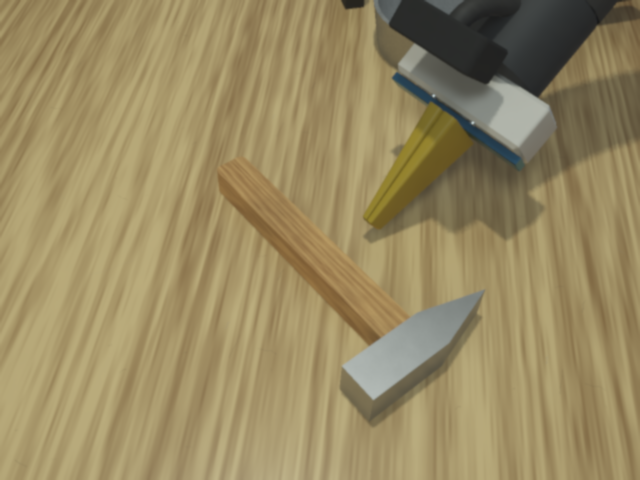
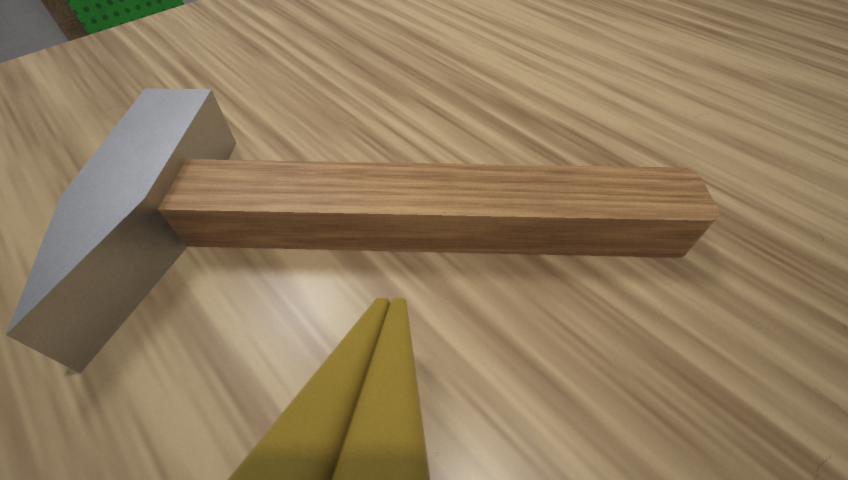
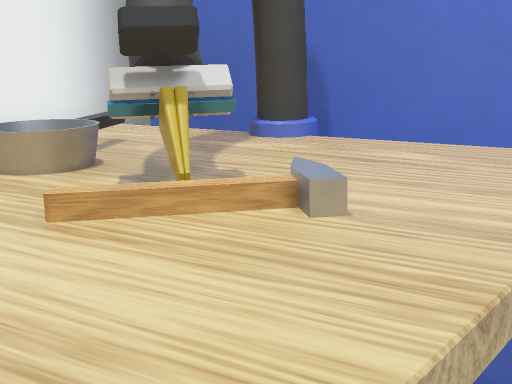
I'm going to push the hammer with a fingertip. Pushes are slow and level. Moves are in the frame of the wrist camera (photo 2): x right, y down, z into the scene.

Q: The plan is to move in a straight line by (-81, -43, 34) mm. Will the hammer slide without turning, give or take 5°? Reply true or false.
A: false
